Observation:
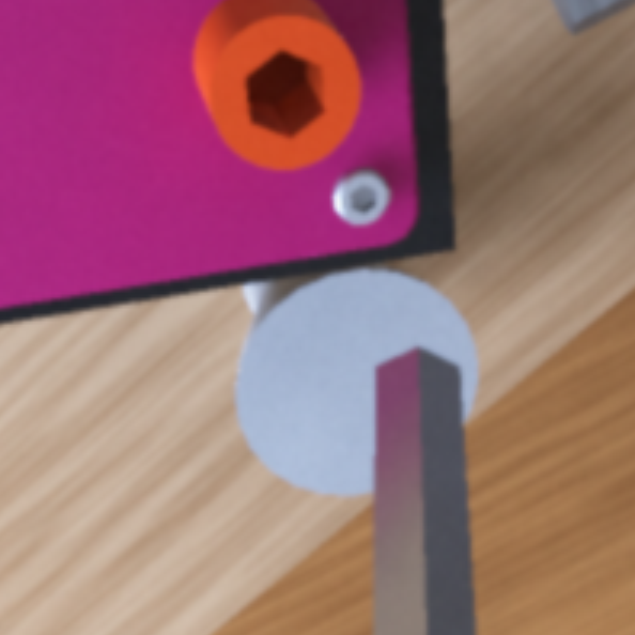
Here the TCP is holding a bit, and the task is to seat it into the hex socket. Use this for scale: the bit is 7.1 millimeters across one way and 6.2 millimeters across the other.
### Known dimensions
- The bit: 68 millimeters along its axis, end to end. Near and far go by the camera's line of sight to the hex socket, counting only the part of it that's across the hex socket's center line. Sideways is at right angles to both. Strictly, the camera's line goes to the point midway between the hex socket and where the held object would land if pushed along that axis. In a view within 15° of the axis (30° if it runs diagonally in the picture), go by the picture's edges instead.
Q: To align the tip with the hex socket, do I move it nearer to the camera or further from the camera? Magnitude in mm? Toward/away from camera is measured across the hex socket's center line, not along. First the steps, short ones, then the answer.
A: Tip at (417, 383), hex socket at (285, 94)
Gap along the axis ≈ 29.0 mm
Pushed straight in, it lands at (337, 232)
Its miss has a component of 144.6 px further from the camera
Scale that way ≈ 11.46 px/mm
Offset = 144.6 / 11.46 = 12.6 mm
So: nearer, 12.6 mm
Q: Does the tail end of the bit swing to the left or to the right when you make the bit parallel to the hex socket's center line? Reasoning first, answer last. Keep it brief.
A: Tip at (417, 383)
20 mm back along its center line: (422, 565)
If it were straight, that would be at (491, 526)
The difference has a component of 80.4 px to the left
At about 15.72 px/mm, that's 80.4 / 15.72 = 5.1 mm
Its tail end leans asin(5.1 / 20) = 15° that way, so its tip points to the right
So: right
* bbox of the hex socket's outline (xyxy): [245, 51, 325, 137]
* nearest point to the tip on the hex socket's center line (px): (360, 229)
